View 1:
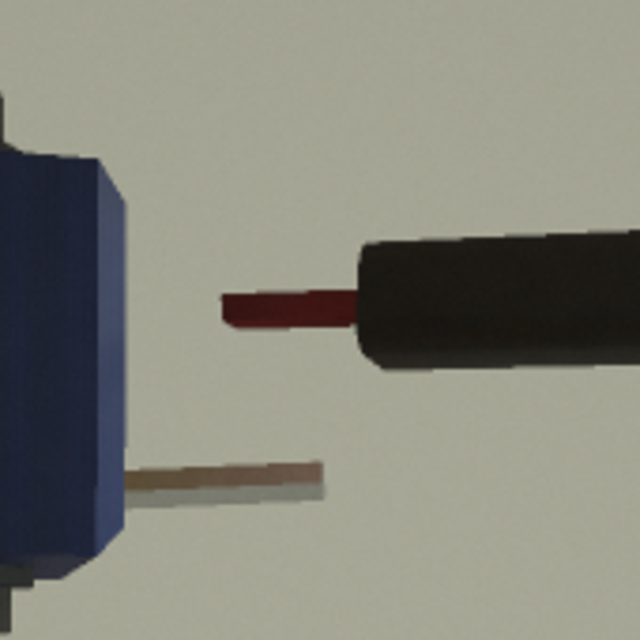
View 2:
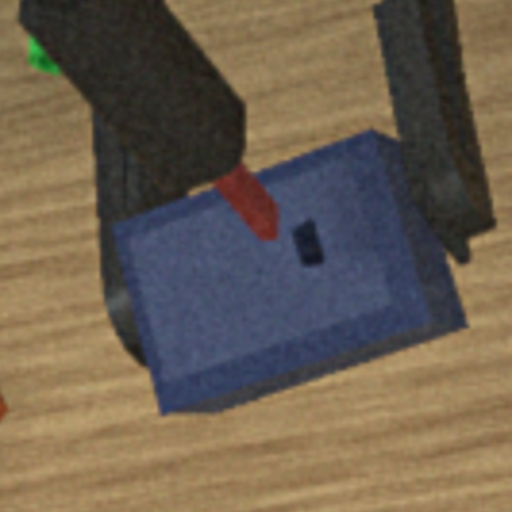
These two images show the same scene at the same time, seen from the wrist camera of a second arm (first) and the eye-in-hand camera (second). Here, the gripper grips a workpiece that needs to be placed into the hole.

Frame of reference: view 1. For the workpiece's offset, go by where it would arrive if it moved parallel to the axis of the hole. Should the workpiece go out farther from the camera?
Yes
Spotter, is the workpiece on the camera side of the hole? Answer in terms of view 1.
Yes
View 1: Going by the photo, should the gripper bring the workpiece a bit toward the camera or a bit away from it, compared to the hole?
A bit away from the camera, 1.0 mm.
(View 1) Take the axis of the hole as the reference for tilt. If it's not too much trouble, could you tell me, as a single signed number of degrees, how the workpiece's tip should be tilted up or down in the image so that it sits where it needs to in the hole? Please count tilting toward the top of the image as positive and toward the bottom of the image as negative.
+5°
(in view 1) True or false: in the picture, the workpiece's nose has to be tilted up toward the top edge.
True
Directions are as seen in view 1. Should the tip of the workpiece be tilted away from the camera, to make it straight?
No
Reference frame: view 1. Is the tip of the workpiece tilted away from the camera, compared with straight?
Yes
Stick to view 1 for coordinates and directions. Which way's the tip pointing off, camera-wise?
Away from the camera.
